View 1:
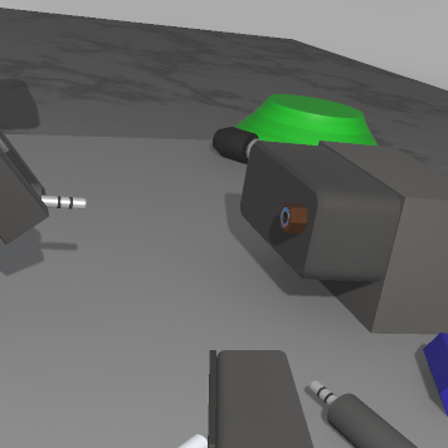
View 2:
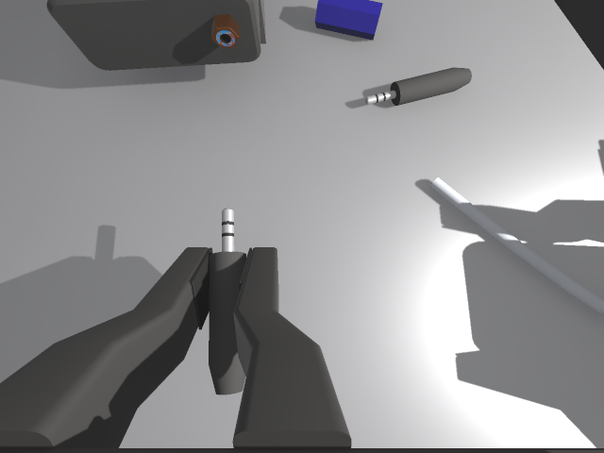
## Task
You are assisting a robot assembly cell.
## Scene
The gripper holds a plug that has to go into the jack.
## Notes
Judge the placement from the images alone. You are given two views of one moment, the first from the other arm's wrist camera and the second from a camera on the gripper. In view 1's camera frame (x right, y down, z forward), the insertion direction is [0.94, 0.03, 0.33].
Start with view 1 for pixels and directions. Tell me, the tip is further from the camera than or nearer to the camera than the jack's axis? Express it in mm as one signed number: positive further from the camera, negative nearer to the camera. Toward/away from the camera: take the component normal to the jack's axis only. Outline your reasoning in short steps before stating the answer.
View 1: tip at [85, 203], jack at [285, 217]
View 2: tip at [227, 209], jack at [225, 38]
Let g be the gap along the axis, d the offset away from view 1's camera, and s the offset downward in view 1
s ≈ -0.3 mm
In view 1 it looks 60.1 mm out along the axis: 0.92 g + 0.4 d = 60.1
In view 2 it looks 0.3 mm across the axis (right is positive): -0.86 d + 0.51 s = 0.3
Solving: g = 65.6 mm, d = -0.5 mm
Answer: -0.5
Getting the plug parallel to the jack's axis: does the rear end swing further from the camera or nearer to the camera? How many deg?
0°
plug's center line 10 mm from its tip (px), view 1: [52, 201]
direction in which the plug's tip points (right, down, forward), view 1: [0.94, 0.03, 0.33]
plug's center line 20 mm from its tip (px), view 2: [228, 276]
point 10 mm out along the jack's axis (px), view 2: [225, 61]
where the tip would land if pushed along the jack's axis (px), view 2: [226, 37]
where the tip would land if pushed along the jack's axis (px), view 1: [285, 216]
